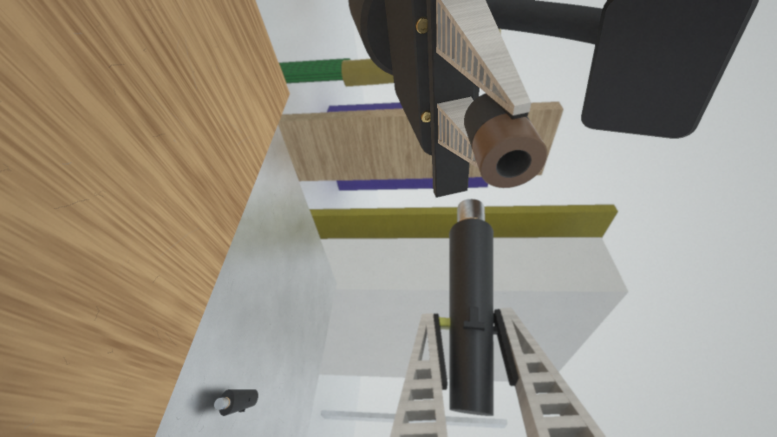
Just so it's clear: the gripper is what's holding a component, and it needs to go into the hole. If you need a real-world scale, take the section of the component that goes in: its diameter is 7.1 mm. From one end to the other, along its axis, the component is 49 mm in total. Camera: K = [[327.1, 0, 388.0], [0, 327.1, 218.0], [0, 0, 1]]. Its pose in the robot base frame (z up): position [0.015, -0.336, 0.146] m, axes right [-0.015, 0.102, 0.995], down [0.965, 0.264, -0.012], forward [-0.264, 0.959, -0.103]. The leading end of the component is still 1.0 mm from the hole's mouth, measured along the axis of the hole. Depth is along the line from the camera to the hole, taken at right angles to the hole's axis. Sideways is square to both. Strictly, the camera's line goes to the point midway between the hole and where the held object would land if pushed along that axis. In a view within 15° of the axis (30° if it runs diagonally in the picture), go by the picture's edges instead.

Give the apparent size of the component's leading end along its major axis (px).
27

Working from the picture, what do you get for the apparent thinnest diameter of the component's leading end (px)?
15

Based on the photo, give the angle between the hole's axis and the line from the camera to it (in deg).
42

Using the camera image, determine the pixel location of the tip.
[470, 205]

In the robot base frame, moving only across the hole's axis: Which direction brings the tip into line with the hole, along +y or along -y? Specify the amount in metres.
0.0106 m -y

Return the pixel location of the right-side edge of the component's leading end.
[483, 203]

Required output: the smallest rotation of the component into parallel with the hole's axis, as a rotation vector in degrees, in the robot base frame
[-4, -9, -12]

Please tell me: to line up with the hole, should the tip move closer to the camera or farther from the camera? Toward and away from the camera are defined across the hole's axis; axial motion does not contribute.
closer

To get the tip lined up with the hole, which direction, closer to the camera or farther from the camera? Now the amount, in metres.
0.0081 m closer

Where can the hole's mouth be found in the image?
[513, 164]

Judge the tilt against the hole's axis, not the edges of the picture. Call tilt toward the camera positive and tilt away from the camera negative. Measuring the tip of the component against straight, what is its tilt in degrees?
+7°

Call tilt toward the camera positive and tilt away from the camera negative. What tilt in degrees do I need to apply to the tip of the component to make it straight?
-7°

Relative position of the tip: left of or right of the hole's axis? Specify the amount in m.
0.0134 m left

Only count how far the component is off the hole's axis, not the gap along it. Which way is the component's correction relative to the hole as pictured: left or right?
Right

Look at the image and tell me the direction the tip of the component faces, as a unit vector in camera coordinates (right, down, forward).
[0.13, -0.84, 0.52]

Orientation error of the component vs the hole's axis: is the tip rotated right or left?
right

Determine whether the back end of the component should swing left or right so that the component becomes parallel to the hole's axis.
right

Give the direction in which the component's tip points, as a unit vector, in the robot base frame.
[-0.95, 0.29, 0.09]
